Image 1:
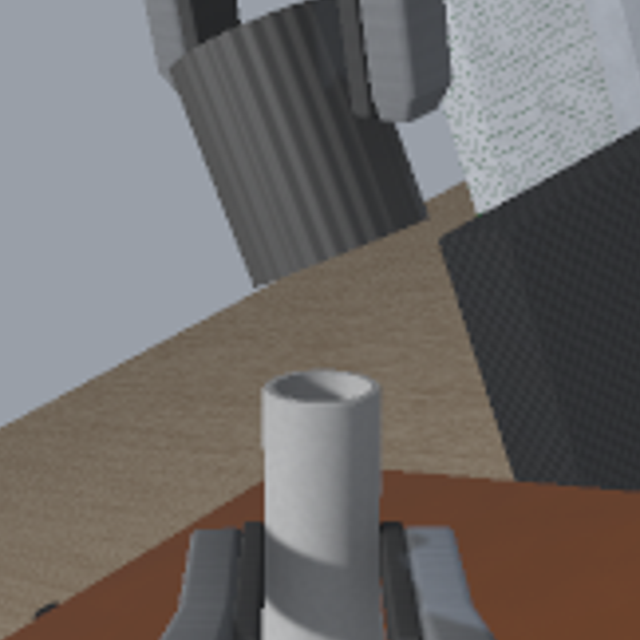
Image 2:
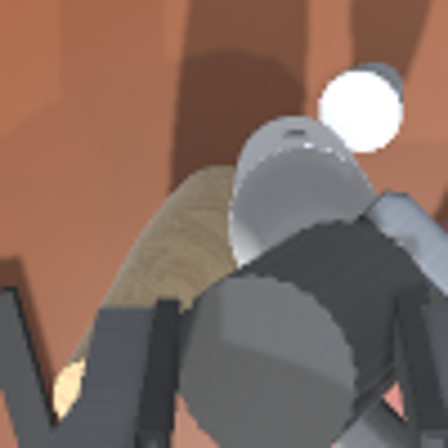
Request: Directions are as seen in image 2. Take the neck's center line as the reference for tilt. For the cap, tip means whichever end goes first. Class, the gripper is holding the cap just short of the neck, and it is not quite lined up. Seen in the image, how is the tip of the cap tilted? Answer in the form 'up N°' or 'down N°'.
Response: up 6.9°
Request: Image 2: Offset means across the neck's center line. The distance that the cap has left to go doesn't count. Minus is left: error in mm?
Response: 2.1 mm
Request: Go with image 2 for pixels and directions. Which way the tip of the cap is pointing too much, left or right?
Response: It points too much to the right.
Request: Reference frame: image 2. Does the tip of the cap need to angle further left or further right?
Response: Further left
